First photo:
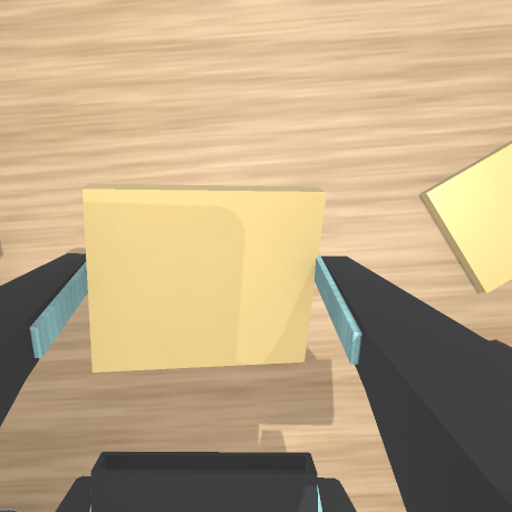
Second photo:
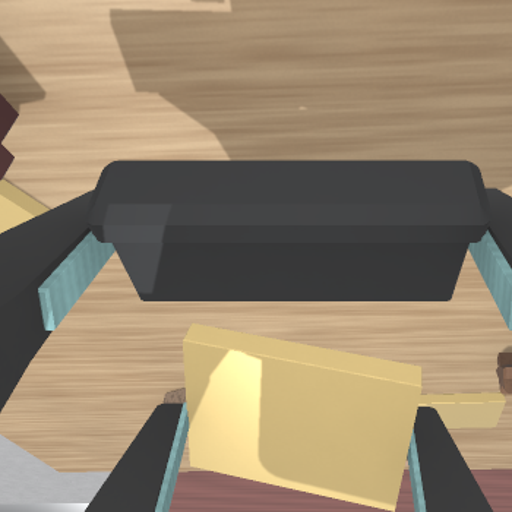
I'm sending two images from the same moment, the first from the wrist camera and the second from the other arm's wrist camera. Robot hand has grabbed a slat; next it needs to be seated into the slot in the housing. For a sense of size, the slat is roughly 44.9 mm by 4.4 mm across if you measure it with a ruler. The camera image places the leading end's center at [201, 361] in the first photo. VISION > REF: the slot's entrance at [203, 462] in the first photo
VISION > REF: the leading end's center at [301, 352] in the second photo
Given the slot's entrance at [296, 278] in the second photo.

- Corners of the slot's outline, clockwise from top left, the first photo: [105, 455], [305, 456], [309, 470], [98, 468]
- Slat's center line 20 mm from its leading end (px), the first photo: [204, 277]
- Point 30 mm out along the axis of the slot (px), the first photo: [201, 325]
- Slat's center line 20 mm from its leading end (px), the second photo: [296, 422]
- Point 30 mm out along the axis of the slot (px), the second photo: [303, 355]
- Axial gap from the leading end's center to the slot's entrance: 23 mm
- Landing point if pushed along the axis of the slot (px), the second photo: [296, 291]
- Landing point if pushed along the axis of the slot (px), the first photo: [203, 468]
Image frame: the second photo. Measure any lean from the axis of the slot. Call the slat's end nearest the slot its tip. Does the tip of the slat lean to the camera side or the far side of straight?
It leans to the far side, by 18°.
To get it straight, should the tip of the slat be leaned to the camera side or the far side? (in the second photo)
Lean it 18° to the camera side.
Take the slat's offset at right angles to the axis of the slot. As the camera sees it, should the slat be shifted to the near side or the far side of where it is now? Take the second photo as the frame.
the far side
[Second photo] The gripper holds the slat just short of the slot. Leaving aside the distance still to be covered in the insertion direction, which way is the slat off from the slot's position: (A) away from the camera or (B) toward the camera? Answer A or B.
B
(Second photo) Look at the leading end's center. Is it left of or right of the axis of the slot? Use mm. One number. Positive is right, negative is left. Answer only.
0
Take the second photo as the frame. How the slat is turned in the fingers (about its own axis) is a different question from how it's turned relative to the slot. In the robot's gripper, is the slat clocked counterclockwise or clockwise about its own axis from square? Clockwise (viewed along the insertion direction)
Counterclockwise
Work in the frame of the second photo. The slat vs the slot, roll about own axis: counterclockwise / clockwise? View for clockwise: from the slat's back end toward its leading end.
Counterclockwise
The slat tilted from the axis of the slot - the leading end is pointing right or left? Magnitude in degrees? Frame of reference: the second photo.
6 degrees right
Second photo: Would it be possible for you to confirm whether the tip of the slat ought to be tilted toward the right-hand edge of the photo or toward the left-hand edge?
It ought to be tilted toward the left-hand edge.
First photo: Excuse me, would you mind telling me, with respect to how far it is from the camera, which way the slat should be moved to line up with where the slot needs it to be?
Farther from the camera
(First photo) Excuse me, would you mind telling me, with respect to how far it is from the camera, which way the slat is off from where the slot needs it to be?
Too near the camera
